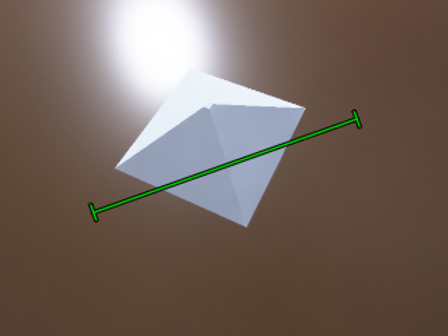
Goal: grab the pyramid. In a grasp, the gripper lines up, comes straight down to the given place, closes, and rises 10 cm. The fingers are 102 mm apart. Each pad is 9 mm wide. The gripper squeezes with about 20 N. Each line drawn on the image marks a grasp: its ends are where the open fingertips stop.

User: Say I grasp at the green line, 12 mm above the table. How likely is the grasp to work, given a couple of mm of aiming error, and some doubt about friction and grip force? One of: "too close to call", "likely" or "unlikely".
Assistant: unlikely
